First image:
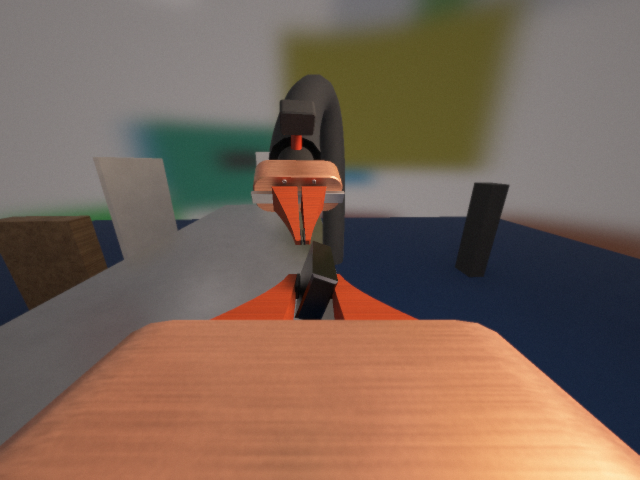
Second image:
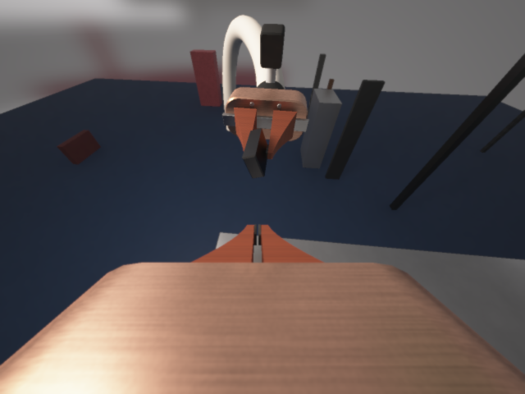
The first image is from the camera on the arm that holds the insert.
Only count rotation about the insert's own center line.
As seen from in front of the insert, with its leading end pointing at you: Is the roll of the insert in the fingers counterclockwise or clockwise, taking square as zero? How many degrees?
Counterclockwise, 20°

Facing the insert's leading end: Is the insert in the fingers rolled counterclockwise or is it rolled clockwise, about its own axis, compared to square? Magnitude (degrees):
Counterclockwise, 20°

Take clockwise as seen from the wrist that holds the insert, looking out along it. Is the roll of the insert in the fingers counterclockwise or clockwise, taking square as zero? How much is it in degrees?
Clockwise, 20°
